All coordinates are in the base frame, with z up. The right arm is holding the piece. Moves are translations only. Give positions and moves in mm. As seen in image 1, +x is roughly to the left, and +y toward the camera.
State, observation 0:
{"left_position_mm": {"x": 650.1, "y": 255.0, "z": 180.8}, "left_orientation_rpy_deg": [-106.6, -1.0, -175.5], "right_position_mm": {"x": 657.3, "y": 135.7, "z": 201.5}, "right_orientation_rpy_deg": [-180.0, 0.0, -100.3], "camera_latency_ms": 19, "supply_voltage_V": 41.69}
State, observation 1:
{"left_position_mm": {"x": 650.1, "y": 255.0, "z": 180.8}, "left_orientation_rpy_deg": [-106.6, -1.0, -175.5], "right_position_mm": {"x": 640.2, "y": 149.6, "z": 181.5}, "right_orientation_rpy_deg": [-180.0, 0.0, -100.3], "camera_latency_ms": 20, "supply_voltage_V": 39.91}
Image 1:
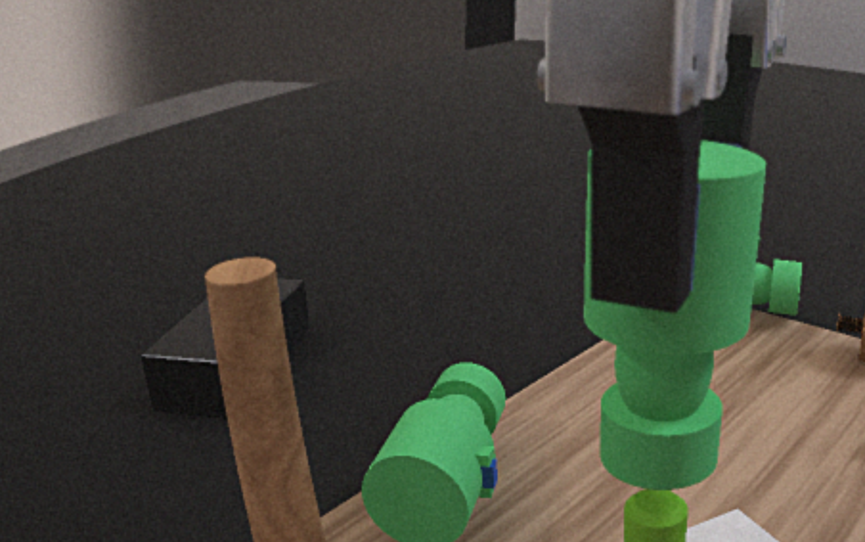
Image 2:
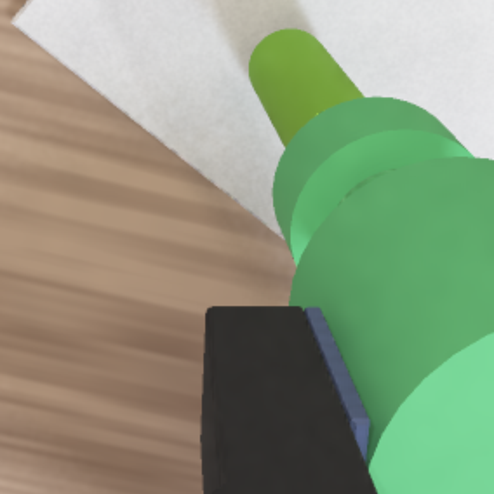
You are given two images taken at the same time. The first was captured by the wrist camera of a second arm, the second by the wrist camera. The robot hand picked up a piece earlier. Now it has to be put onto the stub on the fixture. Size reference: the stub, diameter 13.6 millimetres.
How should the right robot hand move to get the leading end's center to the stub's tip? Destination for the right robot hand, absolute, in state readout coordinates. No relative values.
{"x": 640.2, "y": 149.6, "z": 170.5}

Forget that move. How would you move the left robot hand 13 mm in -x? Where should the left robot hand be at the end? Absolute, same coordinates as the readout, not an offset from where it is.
{"x": 637.1, "y": 255.0, "z": 180.8}
